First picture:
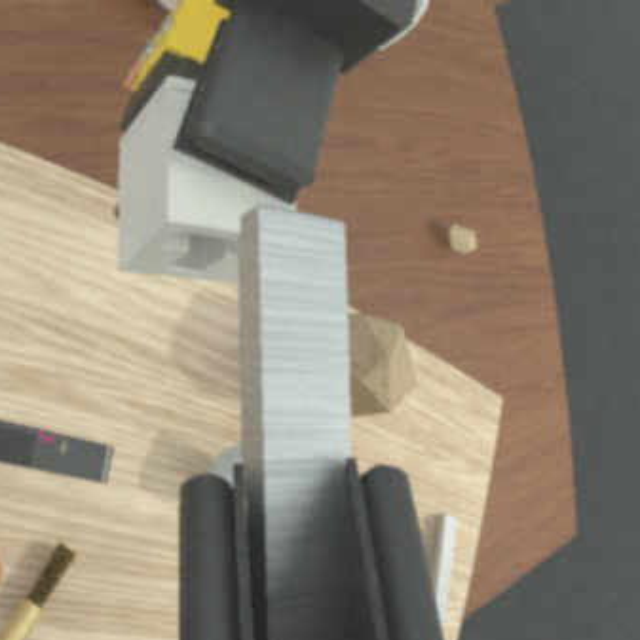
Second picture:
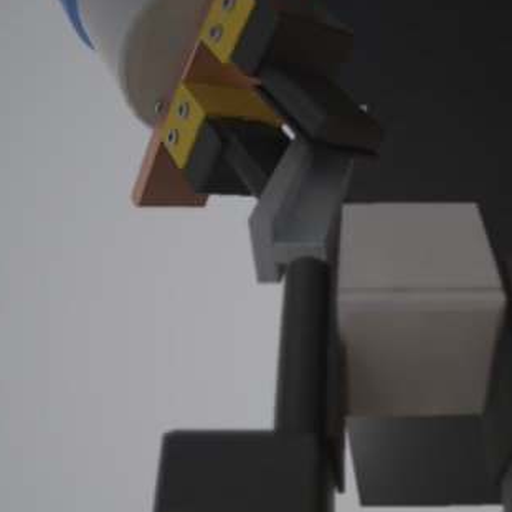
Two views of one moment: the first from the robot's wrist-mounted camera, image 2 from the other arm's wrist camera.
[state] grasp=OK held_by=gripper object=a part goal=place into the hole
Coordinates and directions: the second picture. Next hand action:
Tilt the part's back end 5.7 degrees to the left, pivoting on its tip. Shift the part 18.7 mm to the right and 1.6 mm toward the viewer. Then push it straight in.
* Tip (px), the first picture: (275, 224)
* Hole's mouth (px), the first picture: (204, 256)
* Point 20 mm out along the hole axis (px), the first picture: (208, 390)
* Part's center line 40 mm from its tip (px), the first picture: (282, 554)
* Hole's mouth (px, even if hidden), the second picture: (408, 258)
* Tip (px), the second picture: (287, 254)
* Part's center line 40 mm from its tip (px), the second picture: (325, 158)
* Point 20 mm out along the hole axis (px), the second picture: (401, 198)
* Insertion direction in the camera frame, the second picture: [0.02, 0.66, -0.75]
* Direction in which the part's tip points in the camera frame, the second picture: [-0.07, 0.64, -0.77]
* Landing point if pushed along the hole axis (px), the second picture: (286, 263)
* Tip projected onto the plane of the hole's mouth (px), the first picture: (274, 206)
